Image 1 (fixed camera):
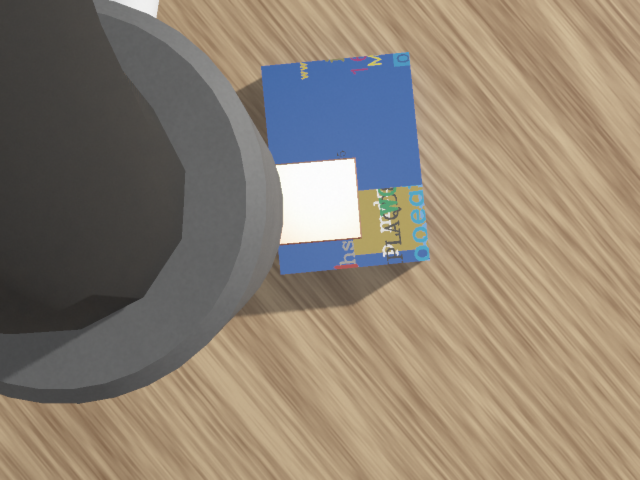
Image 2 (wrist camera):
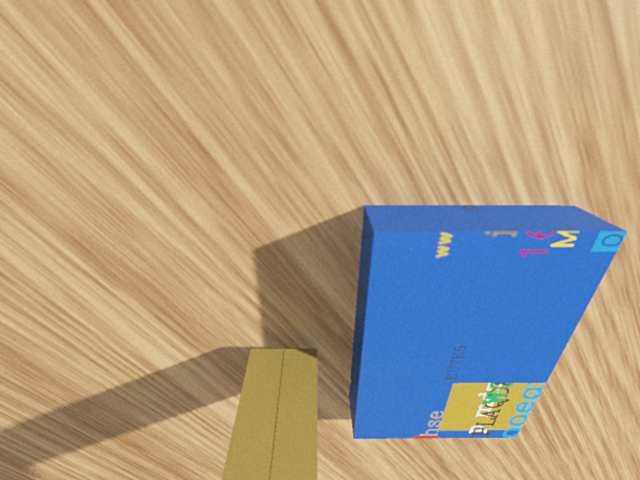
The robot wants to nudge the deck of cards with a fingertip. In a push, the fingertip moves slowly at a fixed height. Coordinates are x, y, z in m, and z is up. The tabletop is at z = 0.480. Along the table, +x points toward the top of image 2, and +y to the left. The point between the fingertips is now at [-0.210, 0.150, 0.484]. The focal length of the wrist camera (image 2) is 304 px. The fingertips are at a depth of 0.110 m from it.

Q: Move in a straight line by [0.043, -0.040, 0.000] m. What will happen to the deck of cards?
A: It slides, and turns clockwise by about 25° (seen from above).

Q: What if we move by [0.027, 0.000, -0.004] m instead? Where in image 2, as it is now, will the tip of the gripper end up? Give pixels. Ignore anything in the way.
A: [282, 296]

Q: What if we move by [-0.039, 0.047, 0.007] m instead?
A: [170, 445]

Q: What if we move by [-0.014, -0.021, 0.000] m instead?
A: [341, 387]
